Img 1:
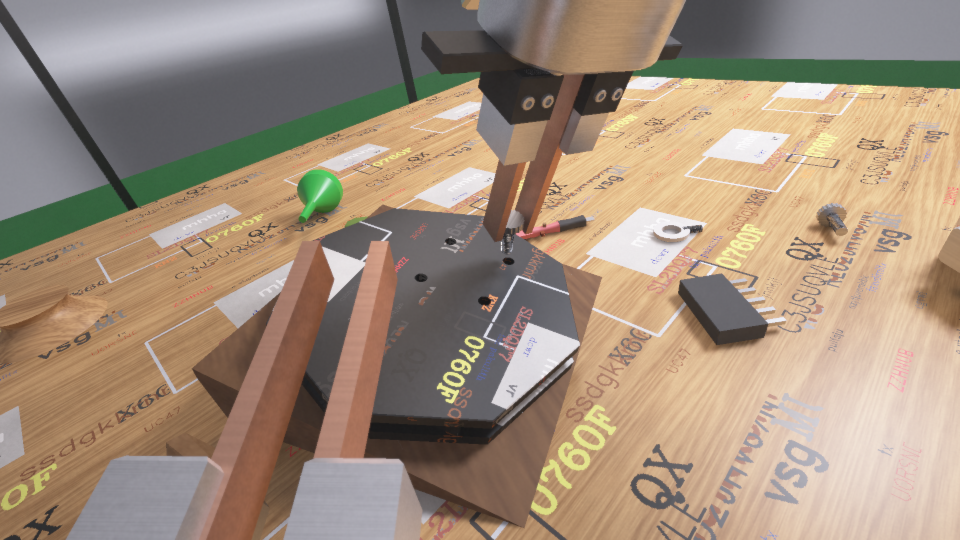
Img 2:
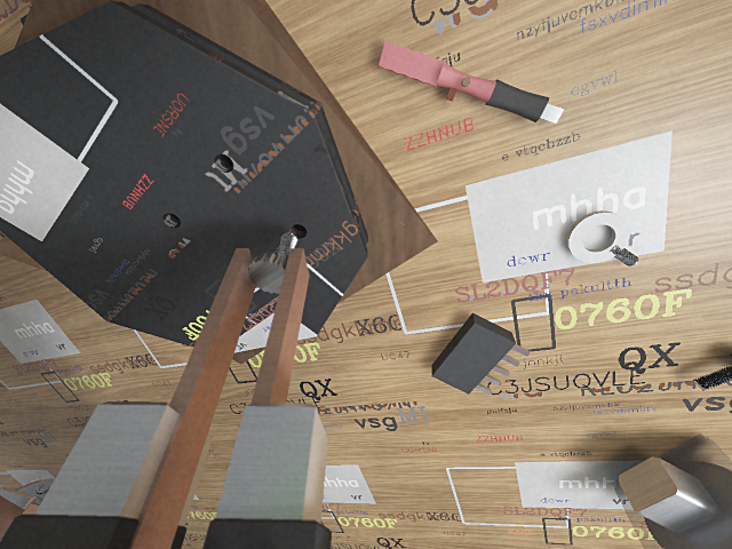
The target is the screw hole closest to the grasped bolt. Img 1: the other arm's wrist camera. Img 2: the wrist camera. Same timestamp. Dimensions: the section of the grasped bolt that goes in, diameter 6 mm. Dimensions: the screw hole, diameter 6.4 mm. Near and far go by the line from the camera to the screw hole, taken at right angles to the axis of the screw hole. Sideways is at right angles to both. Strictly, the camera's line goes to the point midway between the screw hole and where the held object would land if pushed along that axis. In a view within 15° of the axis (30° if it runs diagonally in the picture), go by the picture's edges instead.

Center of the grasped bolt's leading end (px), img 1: (506, 250)
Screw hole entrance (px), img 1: (508, 261)
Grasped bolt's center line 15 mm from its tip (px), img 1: (508, 229)
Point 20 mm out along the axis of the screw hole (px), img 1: (514, 230)
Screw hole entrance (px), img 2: (298, 231)
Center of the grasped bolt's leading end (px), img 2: (289, 238)
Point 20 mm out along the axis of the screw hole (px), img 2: (287, 261)
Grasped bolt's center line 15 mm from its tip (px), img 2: (276, 264)
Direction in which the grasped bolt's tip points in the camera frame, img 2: [0.12, -0.66, 0.74]
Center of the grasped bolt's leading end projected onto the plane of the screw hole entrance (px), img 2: (293, 229)
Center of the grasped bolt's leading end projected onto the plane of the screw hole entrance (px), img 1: (504, 260)

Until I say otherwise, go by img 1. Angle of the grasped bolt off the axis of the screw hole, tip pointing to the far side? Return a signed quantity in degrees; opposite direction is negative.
6

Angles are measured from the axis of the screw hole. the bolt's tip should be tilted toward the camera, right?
yes

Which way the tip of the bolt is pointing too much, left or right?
It points too much to the right.

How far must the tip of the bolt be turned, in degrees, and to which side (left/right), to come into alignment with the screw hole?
3 degrees, left

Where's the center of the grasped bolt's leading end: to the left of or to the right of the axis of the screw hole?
Left

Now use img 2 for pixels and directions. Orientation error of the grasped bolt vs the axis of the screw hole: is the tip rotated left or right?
Right

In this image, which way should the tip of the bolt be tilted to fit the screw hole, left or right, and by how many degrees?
Left, 4 degrees

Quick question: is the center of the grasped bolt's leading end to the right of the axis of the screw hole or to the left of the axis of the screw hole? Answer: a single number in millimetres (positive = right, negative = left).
-2.1

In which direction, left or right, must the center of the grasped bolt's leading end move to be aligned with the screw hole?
Right
